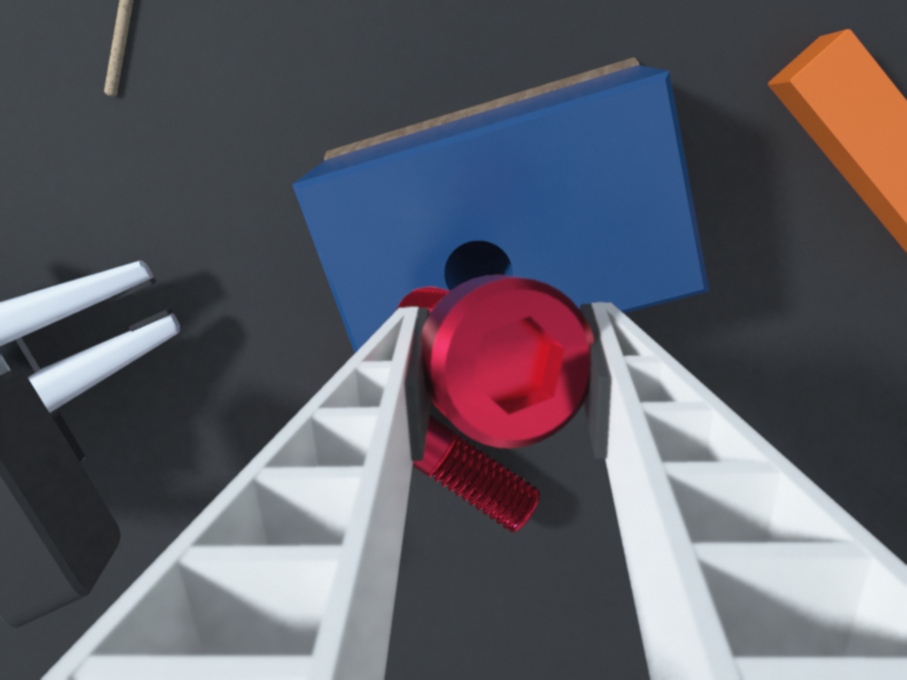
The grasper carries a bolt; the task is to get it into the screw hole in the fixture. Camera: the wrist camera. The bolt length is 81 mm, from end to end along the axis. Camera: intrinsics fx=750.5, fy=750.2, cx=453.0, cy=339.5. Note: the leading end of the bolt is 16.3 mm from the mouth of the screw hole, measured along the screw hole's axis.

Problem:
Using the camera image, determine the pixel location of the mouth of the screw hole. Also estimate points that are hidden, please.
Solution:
(478, 273)
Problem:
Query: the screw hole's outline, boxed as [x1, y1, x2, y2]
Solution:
[444, 240, 512, 306]
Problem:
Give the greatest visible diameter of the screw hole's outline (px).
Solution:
69
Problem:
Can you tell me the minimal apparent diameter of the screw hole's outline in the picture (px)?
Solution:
66
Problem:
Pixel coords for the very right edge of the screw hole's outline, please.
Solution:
(512, 279)
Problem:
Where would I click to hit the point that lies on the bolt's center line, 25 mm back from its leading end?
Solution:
(447, 330)
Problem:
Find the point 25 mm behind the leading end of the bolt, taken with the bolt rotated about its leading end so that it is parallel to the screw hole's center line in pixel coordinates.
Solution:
(419, 355)
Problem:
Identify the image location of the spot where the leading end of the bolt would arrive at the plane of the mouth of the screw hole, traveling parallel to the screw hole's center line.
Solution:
(431, 302)
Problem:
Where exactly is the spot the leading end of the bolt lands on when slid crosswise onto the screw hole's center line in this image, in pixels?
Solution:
(477, 290)
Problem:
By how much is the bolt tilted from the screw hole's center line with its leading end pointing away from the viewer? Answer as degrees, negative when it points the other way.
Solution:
17
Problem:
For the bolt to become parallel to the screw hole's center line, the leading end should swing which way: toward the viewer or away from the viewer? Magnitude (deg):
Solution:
17° toward
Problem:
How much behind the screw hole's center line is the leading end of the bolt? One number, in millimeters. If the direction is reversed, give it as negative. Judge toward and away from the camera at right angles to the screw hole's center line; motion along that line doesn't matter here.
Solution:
10.9
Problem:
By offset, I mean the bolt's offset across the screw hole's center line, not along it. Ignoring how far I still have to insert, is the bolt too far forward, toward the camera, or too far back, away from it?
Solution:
It's too far back.
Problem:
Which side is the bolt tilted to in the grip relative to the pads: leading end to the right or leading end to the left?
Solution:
left
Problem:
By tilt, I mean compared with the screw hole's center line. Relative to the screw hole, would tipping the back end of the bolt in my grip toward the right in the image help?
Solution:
No
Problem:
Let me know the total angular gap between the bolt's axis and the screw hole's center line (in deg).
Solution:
22
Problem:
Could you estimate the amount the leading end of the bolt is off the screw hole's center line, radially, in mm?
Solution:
16.6
